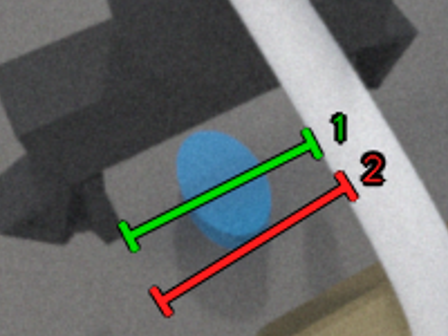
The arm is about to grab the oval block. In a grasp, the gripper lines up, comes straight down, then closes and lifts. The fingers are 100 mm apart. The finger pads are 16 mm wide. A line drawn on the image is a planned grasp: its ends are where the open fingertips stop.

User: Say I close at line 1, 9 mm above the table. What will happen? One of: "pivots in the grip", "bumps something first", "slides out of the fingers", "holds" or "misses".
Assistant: holds
